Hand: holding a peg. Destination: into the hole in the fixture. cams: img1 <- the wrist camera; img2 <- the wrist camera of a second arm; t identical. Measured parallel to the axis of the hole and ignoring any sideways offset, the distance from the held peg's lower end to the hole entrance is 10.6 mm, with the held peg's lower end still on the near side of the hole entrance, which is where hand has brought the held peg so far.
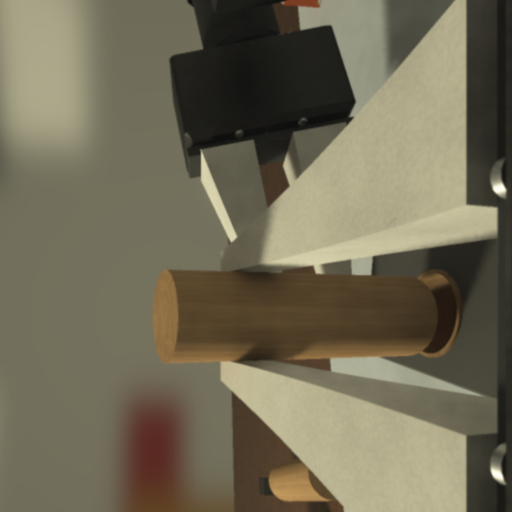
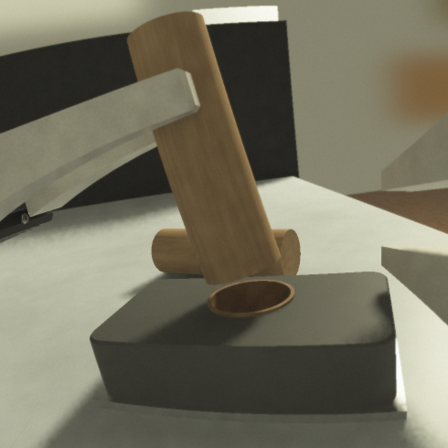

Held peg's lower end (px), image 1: (404, 316)
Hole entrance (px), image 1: (429, 313)
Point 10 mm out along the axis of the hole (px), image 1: (404, 312)
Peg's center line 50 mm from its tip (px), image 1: (286, 316)
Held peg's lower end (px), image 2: (243, 268)
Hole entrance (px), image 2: (250, 295)
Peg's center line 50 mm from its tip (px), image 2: (198, 139)
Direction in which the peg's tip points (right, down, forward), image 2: [0.30, 0.94, 0.18]
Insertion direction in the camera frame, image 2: [0.08, 0.97, 0.22]
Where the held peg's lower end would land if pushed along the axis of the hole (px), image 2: (247, 294)
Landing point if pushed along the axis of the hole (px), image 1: (432, 317)
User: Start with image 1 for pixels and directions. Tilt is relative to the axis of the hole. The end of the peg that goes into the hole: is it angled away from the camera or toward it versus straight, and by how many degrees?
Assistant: Away from the camera, 13°
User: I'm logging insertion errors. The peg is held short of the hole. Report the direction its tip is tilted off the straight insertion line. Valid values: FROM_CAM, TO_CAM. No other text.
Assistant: FROM_CAM
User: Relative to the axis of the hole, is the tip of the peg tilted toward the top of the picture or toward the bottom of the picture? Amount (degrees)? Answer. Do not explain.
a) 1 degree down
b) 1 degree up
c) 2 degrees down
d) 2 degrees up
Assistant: d
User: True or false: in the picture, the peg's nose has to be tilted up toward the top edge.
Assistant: False
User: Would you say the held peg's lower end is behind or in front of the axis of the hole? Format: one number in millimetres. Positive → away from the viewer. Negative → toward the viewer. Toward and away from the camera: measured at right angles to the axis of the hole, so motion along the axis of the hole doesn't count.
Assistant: -2
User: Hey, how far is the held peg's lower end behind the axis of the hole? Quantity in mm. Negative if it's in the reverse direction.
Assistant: -2
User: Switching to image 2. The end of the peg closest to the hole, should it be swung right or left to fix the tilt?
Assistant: It should be swung left.
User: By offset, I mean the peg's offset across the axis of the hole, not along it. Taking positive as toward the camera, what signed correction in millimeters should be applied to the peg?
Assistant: +2 mm
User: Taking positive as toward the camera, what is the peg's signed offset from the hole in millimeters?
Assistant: -2 mm
